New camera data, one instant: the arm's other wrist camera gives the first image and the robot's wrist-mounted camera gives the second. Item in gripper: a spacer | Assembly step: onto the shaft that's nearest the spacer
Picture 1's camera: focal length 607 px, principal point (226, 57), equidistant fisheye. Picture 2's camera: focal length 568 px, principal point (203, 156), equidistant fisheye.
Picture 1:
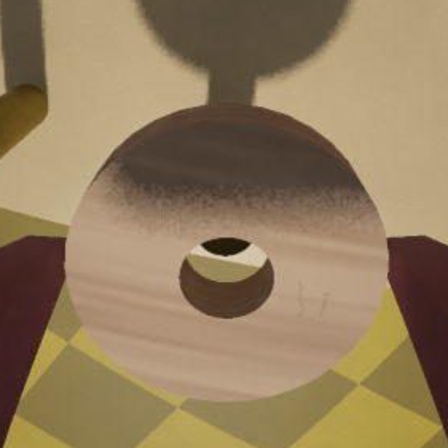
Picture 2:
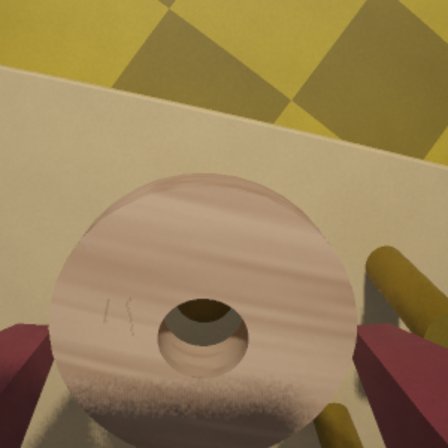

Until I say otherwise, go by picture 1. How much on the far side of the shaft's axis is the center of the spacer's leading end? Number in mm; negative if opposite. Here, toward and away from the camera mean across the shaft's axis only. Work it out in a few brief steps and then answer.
Picture 1: leading end at (226, 245), shaft at (225, 228)
Picture 2: leading end at (203, 310), shaft at (204, 295)
Let g be the gap along the axis, d the offset away from picture 1's camera, and s the offset to the right in picture 1
s ≈ 0.3 mm
In picture 1 it looks 2.9 mm out along the axis: 0.42 g + 0.91 d = 2.9
In picture 2 it looks 2.6 mm out along the axis: 0.38 g - 0.92 d - 0.01 s = 2.6
Solving: g = 6.9 mm, d = 0.0 mm
So: 0.0
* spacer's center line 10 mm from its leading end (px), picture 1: (226, 275)
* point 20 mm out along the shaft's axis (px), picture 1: (224, 285)
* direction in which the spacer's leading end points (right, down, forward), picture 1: [0.00, -0.15, 0.99]
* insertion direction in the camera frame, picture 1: [0.00, -0.15, 0.99]
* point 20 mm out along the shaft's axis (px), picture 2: (204, 345)
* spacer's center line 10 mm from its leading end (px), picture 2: (203, 336)
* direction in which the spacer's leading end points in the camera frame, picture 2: [0.00, -0.15, 0.99]
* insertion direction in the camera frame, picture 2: [0.00, -0.15, 0.99]
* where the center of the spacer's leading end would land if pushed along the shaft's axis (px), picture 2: (203, 295)
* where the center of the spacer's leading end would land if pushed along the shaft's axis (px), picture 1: (226, 228)
